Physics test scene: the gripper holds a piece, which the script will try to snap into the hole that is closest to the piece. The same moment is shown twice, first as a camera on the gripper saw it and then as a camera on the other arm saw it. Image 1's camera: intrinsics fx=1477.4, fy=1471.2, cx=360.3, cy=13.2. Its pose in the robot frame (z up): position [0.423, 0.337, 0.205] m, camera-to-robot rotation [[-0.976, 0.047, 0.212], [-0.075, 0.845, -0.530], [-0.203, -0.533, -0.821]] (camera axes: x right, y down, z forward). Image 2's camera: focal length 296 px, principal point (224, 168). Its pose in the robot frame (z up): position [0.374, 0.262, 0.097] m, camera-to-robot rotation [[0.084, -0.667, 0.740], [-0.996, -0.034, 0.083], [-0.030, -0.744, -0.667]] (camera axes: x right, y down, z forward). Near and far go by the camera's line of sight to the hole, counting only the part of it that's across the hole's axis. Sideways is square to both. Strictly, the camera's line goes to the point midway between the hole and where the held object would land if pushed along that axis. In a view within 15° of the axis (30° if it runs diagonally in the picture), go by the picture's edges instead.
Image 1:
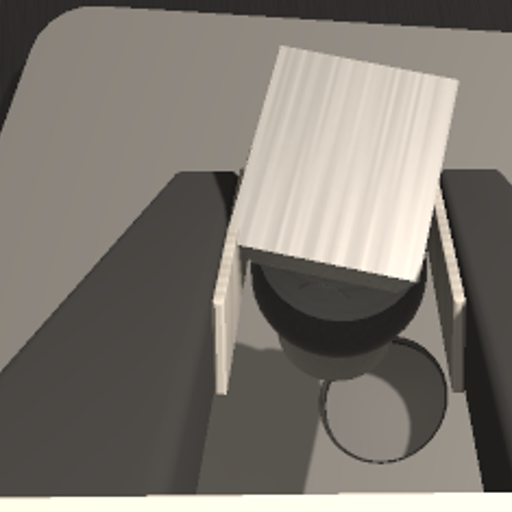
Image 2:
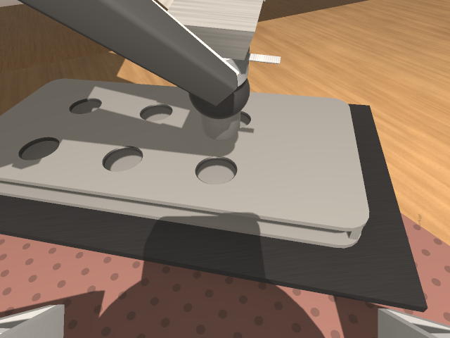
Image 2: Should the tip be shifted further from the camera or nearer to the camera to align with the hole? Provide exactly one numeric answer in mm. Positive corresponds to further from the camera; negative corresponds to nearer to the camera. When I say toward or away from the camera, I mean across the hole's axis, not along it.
-2
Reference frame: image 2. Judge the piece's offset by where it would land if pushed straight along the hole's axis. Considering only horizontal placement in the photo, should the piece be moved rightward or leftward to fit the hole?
It should be moved leftward.
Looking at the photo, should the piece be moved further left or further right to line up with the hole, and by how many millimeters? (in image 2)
Further left, 3 mm
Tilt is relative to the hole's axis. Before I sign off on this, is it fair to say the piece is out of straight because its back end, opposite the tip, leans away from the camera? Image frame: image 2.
No
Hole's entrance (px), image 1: (383, 398)
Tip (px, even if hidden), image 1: (335, 327)
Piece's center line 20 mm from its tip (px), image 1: (339, 259)
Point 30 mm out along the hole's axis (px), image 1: (333, 316)
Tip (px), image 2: (220, 126)
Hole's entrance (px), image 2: (216, 169)
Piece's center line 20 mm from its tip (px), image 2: (218, 83)
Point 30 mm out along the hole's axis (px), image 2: (211, 105)
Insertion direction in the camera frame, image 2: [0.03, 0.74, 0.67]
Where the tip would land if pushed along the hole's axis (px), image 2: (222, 166)
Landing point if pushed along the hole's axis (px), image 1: (367, 379)
